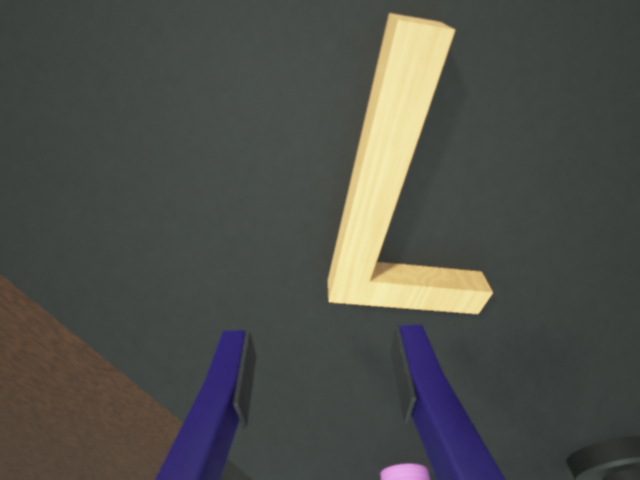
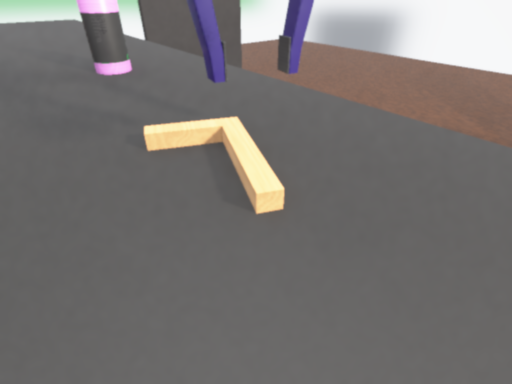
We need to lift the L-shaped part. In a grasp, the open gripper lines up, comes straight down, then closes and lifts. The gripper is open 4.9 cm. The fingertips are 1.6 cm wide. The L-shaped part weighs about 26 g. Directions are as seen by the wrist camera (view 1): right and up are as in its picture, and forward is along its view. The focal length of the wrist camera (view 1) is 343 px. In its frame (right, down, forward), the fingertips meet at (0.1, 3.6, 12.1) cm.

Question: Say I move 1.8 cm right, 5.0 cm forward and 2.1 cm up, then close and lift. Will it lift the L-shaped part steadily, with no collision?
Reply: No.

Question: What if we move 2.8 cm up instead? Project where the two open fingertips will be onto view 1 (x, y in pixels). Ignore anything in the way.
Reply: (253, 264) and (392, 259)

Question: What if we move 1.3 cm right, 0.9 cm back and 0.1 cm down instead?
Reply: (289, 355) and (439, 350)

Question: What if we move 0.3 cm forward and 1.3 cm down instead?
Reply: (255, 375) and (390, 371)

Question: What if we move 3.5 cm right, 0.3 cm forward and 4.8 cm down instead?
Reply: (350, 472) and (485, 467)

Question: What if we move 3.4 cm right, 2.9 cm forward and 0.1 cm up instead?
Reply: (343, 321) and (455, 317)

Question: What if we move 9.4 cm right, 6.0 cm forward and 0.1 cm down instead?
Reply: (454, 310) and (547, 307)

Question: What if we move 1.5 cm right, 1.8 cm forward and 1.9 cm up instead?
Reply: (298, 283) and (419, 280)
